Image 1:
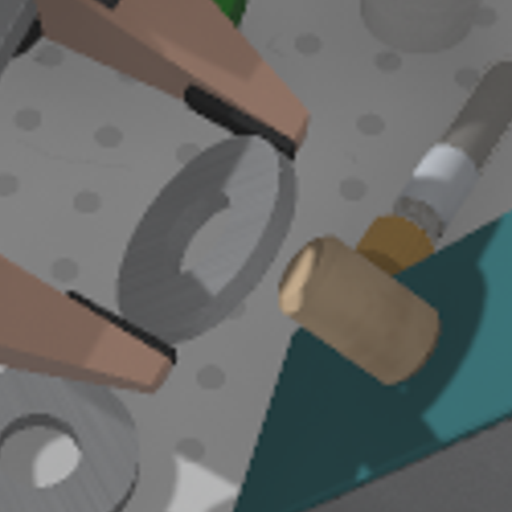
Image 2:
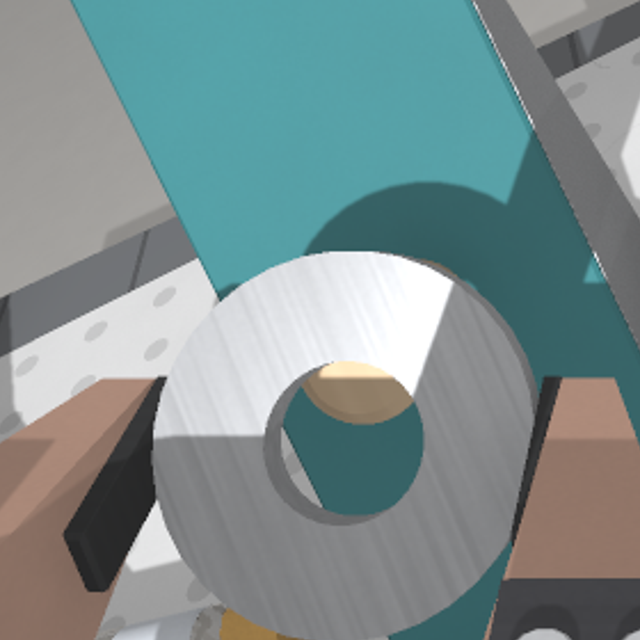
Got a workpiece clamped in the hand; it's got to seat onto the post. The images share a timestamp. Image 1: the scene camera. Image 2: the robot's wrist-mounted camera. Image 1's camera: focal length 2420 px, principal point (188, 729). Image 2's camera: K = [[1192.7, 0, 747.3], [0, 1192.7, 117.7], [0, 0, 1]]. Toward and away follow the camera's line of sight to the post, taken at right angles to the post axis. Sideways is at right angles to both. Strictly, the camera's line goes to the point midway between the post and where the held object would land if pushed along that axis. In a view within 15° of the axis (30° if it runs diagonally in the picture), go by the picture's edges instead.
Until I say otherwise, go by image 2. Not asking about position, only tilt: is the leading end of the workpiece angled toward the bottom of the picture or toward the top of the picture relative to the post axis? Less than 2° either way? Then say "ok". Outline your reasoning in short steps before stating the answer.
Leading end at (358, 436)
10 mm back along its center line: (328, 449)
If it were straight, that would be at (328, 466)
The difference has a component of 15.8 px toward the top of the picture
At about 9.14 px/mm, that's 15.8 / 9.14 = 1.7 mm
Its tail end leans asin(1.7 / 10) = 10° that way, so its leading end points toward the bottom of the picture
Answer: Down

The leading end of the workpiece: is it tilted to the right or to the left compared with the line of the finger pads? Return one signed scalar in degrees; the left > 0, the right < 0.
0

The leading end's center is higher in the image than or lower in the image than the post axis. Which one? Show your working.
Leading end at (358, 436), post at (356, 363)
Gap along the axis ≈ 15.5 mm
Pushed straight on, it lands at (397, 397)
Its miss has a component of 34.0 px toward the bottom of the picture
Scale that way ≈ 7.66 px/mm
Offset = 34.0 / 7.66 = 4.4 mm
Answer: Lower

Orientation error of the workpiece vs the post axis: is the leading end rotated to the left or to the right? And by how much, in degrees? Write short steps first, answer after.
Leading end at (358, 436)
10 mm back along its center line: (328, 449)
If it were straight, that would be at (328, 466)
The difference has a component of 0.2 px to the left
At about 9.31 px/mm, that's 0.2 / 9.31 = 0.0 mm
Its tail end leans asin(0.0 / 10) = 0° that way
Answer: 0°
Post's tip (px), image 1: (300, 268)
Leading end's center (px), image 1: (214, 247)
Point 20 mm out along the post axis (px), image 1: (219, 210)
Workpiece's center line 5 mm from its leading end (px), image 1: (196, 232)
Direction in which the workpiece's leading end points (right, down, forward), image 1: [0.70, 0.42, 0.58]
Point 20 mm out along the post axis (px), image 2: (298, 410)
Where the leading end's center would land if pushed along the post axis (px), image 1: (277, 291)

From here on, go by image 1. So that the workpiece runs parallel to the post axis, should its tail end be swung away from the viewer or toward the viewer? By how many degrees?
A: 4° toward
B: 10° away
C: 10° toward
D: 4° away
B

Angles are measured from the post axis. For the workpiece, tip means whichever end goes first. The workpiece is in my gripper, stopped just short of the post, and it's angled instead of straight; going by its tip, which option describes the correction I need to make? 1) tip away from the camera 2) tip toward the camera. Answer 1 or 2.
2

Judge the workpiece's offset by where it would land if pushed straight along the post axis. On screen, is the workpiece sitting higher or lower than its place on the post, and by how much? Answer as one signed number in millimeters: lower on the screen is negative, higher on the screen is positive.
-6.0 mm

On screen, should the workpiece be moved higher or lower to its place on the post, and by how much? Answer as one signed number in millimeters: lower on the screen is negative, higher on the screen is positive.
+6.0 mm
